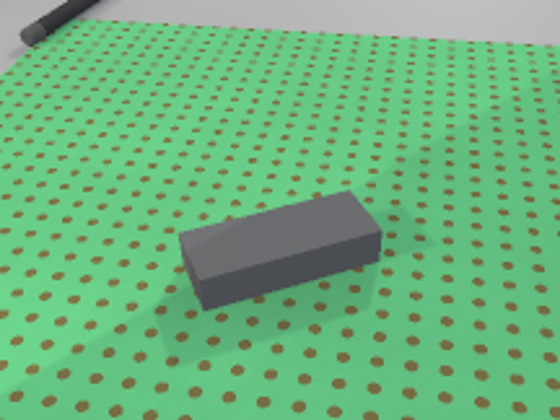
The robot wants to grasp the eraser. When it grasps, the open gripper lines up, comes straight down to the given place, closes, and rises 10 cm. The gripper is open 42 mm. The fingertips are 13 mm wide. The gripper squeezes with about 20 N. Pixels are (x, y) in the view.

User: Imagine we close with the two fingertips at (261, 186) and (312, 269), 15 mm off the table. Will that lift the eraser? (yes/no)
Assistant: no
